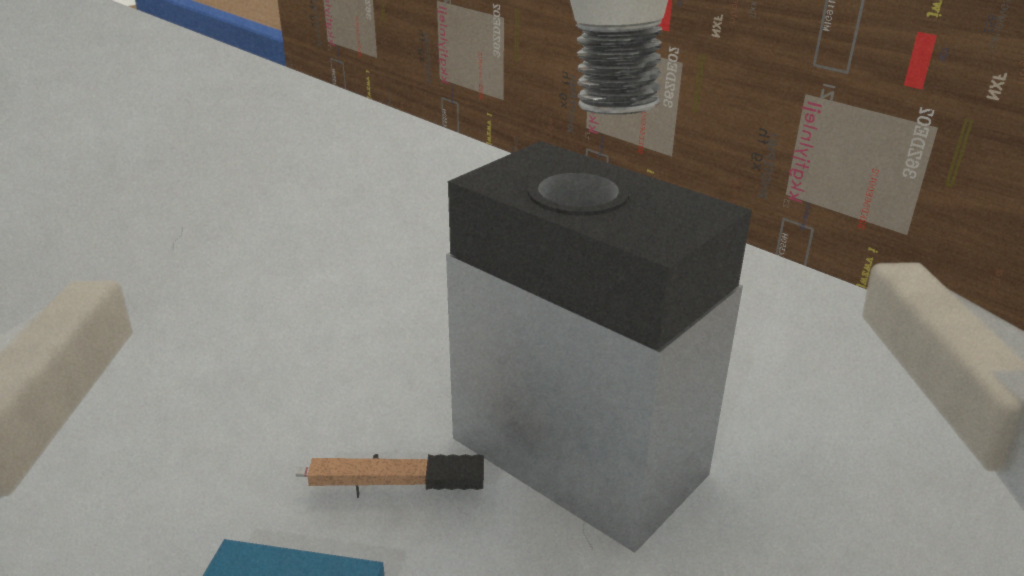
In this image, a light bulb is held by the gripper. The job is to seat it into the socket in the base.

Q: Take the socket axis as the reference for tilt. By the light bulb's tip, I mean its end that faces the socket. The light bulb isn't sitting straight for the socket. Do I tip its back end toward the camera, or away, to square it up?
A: Toward
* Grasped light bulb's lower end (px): [619, 105]
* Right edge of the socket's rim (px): [618, 191]
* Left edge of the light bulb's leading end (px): [581, 106]
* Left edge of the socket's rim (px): [538, 186]
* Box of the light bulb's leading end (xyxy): [581, 96, 657, 114]
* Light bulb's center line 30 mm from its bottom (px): [619, 4]
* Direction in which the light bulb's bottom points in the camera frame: [0.05, 0.90, 0.43]
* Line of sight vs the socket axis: 65 degrees
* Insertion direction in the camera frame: [-0.01, 0.85, 0.52]
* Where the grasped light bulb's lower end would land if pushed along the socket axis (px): [612, 194]
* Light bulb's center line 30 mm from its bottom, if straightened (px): [626, 5]
